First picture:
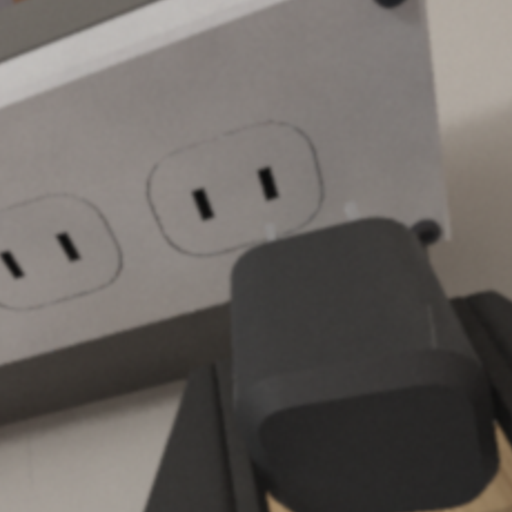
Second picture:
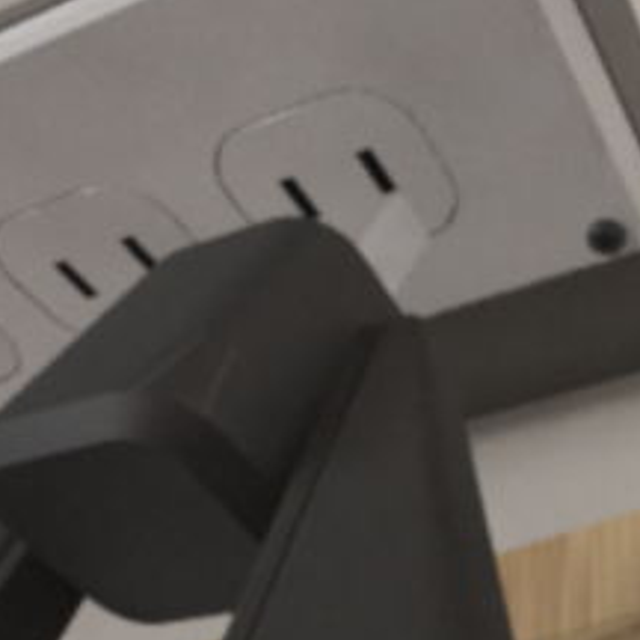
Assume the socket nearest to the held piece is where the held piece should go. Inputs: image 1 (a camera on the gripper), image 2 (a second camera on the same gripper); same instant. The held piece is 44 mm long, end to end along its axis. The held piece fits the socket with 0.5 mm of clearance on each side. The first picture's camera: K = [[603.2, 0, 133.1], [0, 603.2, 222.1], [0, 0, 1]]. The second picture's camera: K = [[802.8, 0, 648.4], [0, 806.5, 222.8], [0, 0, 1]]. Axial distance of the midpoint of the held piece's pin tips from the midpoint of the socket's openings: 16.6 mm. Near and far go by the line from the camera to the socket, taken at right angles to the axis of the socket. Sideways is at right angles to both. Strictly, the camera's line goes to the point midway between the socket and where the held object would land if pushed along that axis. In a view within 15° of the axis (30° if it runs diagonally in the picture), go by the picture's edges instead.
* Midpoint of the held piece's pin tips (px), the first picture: (312, 227)

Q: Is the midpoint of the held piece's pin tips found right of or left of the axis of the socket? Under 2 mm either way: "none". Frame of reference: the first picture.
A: Right
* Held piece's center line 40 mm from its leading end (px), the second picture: (166, 500)

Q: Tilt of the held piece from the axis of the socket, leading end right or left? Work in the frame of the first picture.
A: Right
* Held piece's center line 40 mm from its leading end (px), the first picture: (363, 430)
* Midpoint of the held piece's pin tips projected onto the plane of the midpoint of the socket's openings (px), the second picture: (402, 160)
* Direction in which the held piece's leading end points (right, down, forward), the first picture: [0.11, -0.53, 0.84]
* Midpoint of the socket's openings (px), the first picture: (235, 194)
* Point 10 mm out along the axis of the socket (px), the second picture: (314, 226)
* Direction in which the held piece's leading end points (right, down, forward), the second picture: [0.11, -0.53, 0.84]
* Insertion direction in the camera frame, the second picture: [0.00, -0.57, 0.82]
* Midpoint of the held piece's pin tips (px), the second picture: (368, 229)
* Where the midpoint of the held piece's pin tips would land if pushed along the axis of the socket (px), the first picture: (291, 175)
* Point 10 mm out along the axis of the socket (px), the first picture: (243, 224)

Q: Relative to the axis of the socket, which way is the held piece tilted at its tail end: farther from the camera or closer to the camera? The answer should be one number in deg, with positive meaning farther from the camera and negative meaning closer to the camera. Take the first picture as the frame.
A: -5

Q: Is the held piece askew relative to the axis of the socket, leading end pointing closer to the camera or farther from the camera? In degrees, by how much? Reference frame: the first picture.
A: Farther, 5°
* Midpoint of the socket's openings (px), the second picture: (338, 185)
